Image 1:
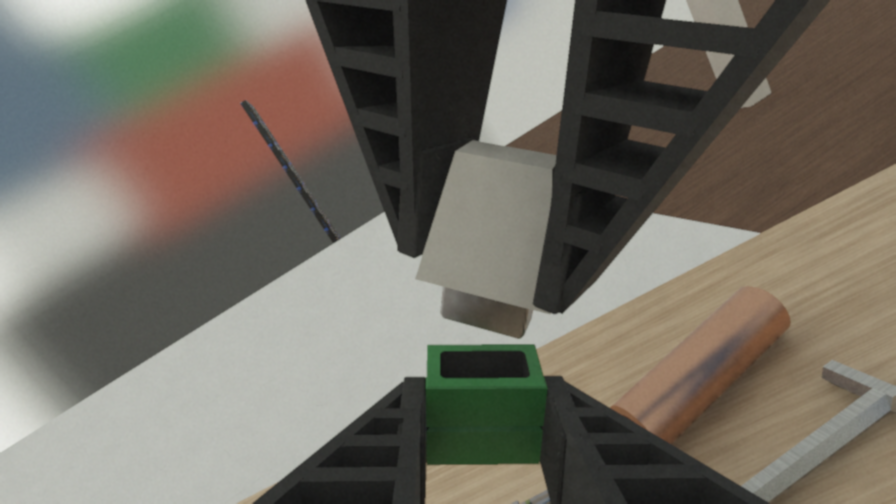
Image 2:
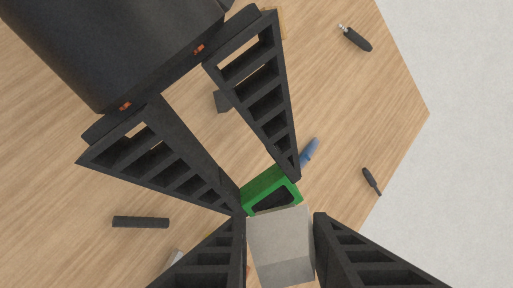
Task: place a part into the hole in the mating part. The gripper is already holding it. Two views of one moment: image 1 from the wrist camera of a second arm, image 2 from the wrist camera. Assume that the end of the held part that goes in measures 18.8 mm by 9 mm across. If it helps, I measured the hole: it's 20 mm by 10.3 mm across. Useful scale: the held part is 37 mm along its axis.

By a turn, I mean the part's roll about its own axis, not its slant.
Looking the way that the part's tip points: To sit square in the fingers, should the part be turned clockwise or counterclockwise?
Clockwise

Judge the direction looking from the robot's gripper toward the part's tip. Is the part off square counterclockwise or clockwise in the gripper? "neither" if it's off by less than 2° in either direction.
Counterclockwise

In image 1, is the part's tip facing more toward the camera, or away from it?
Away

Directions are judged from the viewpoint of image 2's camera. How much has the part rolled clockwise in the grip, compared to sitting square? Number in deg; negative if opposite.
-14
